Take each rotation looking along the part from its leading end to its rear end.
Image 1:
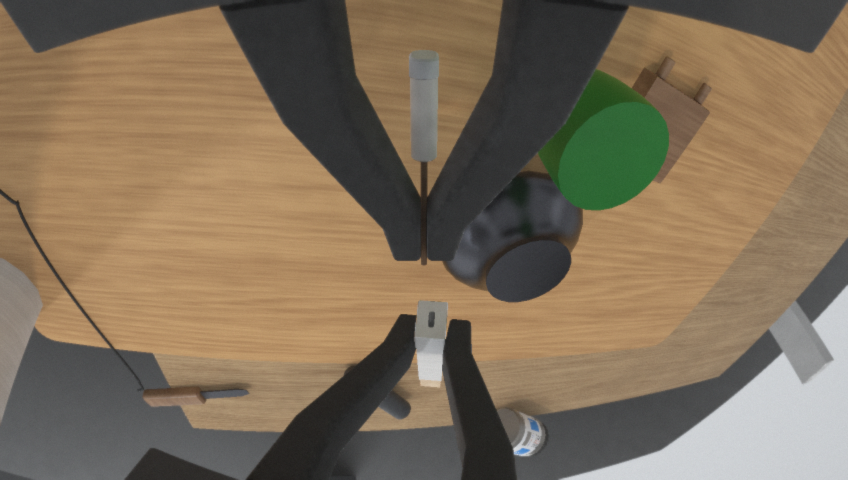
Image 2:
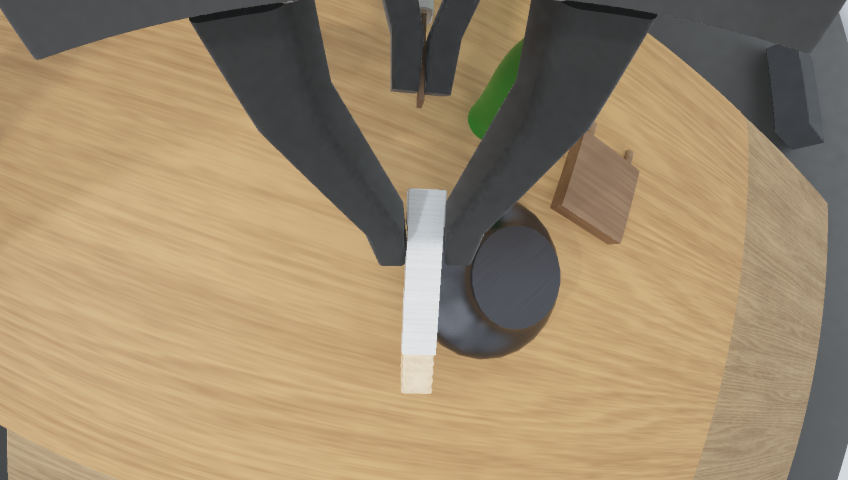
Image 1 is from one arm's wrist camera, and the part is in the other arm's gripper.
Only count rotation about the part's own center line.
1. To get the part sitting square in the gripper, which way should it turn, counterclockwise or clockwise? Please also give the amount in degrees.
3° clockwise
